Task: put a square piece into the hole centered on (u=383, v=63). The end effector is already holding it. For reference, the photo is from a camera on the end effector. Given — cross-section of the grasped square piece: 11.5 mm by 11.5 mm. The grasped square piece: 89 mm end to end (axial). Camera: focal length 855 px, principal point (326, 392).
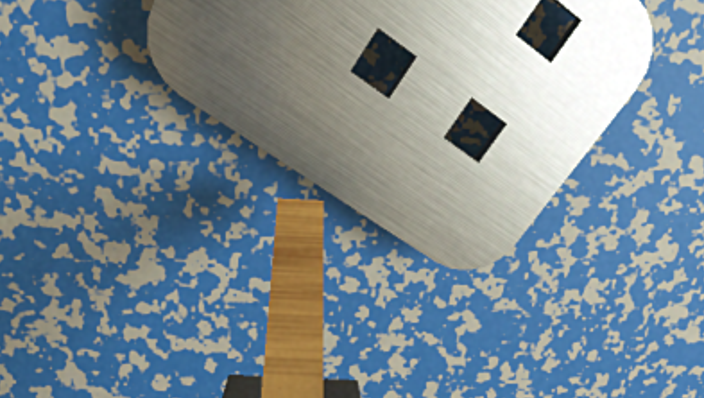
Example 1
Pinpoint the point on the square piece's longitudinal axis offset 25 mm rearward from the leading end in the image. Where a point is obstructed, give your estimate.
(297, 274)
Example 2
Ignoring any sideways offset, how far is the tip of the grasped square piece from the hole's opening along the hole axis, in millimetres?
Unclear from nearly end-on: probably 0 to 9 mm. A look from the side would settle it.
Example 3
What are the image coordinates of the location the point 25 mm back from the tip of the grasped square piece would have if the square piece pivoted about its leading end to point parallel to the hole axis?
(306, 250)
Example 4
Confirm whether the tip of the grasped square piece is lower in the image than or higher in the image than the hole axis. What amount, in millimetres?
lower, 36.6 mm
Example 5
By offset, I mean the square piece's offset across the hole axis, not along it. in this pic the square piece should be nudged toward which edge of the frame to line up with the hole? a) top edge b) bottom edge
a
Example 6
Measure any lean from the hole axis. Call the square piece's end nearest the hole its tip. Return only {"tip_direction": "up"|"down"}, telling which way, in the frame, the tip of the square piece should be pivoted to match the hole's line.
{"tip_direction": "down"}
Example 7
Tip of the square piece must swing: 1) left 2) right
1
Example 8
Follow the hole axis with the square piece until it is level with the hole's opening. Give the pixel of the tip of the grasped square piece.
(298, 215)
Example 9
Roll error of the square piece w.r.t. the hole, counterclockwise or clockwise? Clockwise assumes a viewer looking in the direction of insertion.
counterclockwise
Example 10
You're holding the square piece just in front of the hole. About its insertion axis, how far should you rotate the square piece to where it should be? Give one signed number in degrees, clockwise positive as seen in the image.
+31°
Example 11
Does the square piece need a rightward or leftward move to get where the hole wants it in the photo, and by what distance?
Rightward, 21.0 mm
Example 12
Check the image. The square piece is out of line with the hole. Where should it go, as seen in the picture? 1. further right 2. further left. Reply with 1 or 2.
1
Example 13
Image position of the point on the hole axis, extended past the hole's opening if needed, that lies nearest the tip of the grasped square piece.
(386, 66)
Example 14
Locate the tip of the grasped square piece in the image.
(299, 219)
